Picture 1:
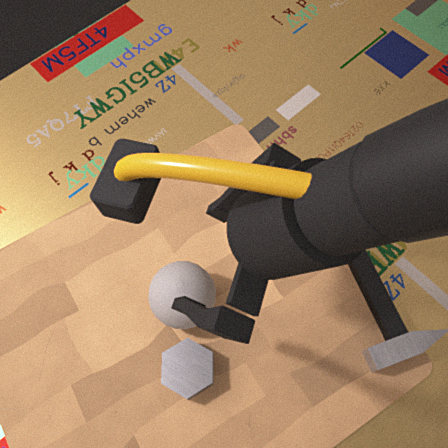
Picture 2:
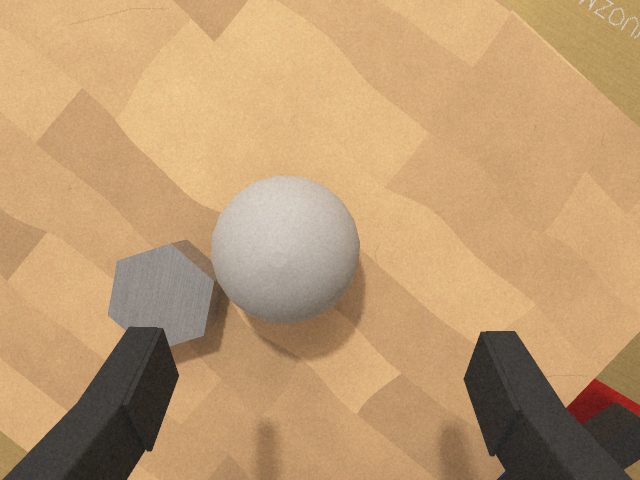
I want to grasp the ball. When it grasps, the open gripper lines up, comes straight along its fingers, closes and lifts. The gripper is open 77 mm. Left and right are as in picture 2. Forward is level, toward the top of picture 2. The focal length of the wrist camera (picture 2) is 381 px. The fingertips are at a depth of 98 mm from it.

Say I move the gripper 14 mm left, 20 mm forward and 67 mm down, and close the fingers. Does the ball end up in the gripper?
Yes

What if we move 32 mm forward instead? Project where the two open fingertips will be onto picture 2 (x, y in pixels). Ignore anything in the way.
(167, 227) and (475, 230)

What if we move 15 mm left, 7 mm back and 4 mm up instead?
(107, 388) and (417, 391)

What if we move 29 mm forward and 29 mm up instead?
(102, 255) and (540, 260)

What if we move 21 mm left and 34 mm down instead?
(150, 314) and (371, 317)

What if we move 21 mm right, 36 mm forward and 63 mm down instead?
(279, 210) and (465, 212)

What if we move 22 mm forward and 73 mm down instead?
(235, 242) and (408, 244)

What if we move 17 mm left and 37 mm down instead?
(165, 312) and (382, 315)
